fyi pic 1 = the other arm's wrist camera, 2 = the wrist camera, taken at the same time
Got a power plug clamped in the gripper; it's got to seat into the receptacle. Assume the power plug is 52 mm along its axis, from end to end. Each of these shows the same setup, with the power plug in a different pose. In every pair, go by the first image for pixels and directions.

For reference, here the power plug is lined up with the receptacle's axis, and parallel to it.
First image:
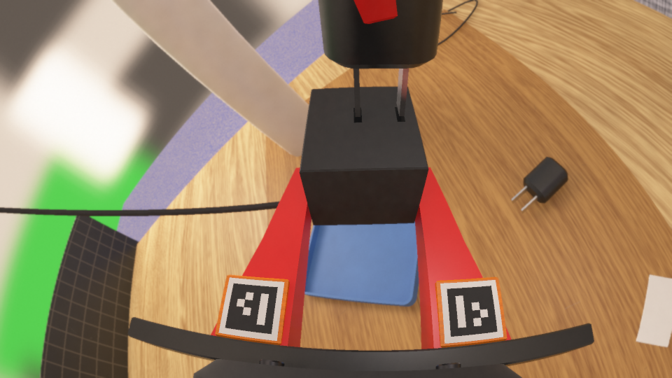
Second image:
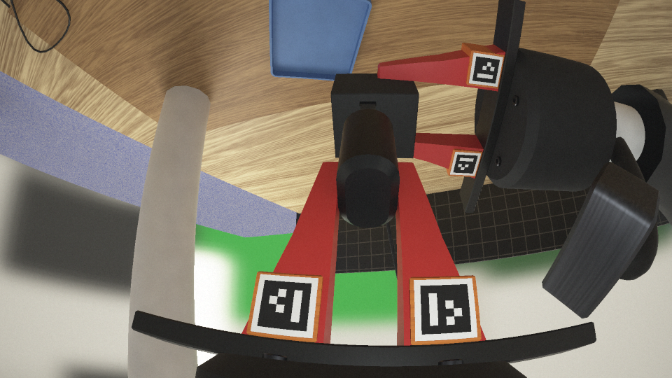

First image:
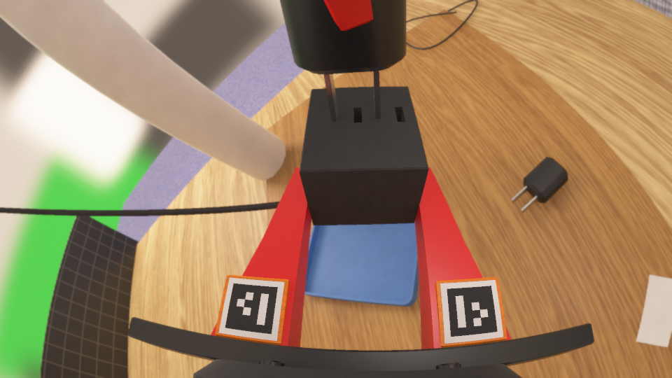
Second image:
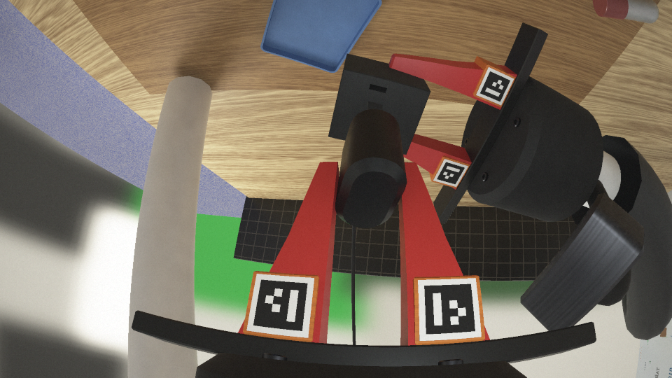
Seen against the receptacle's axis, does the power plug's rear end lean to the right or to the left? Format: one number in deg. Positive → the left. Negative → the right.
+3
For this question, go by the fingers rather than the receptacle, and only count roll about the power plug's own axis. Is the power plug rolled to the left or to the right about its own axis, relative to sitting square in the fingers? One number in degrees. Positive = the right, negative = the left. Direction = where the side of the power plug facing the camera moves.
-17
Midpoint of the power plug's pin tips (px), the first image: [356, 113]
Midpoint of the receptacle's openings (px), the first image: [378, 114]

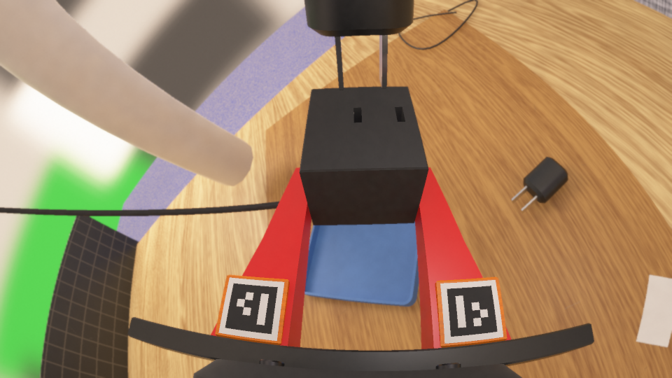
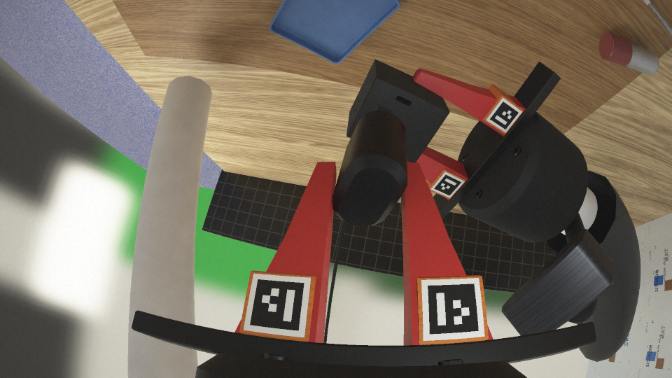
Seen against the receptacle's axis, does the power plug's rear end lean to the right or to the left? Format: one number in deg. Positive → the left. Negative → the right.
0
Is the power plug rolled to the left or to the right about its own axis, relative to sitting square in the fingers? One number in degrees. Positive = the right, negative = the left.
-24
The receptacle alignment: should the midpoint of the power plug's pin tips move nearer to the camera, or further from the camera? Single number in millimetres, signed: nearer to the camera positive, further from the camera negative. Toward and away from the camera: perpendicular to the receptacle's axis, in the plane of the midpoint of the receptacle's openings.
+7
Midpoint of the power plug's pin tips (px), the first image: [362, 84]
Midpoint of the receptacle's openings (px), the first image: [378, 114]

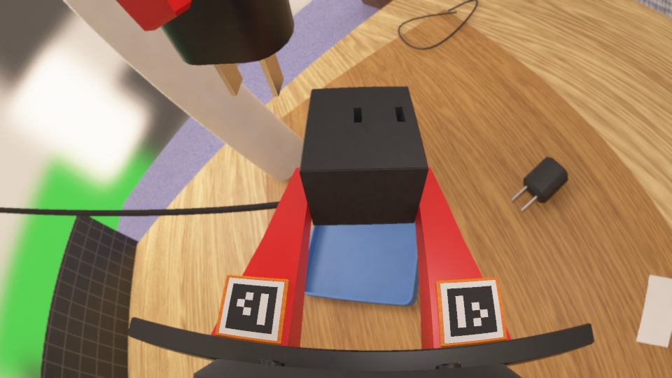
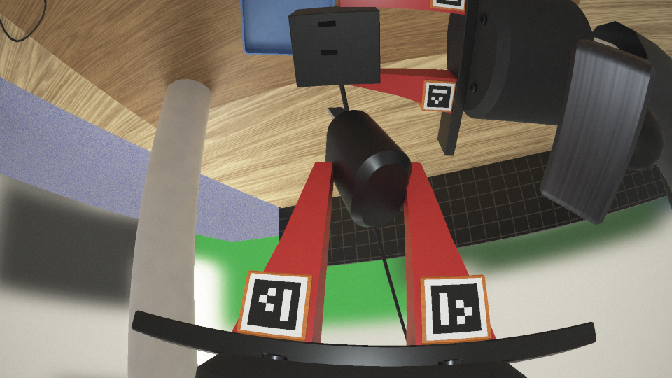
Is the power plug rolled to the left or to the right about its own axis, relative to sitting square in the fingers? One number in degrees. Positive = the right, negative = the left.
-7
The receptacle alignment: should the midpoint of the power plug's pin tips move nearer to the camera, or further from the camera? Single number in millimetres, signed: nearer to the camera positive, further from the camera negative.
+4
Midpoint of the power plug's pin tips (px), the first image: [257, 88]
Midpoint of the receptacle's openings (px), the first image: [378, 114]

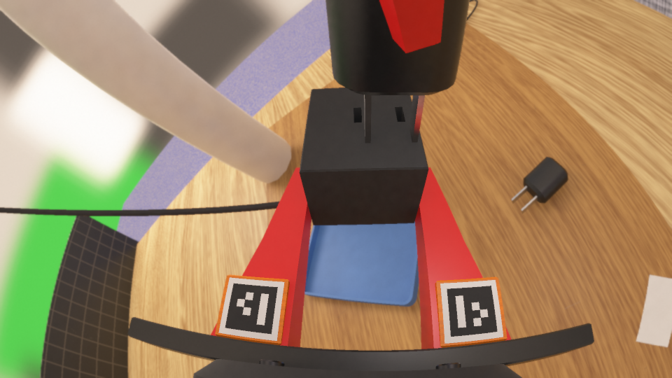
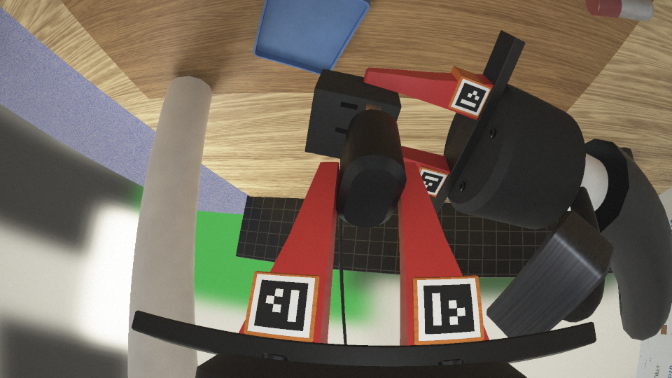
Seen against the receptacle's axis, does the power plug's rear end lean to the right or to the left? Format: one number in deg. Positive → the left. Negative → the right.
0
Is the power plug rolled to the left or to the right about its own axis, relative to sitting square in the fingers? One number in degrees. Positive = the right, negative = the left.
-15
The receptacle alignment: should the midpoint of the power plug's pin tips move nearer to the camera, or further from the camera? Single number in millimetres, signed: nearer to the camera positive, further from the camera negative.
-9
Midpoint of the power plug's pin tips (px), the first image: [390, 135]
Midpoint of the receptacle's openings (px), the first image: [378, 114]
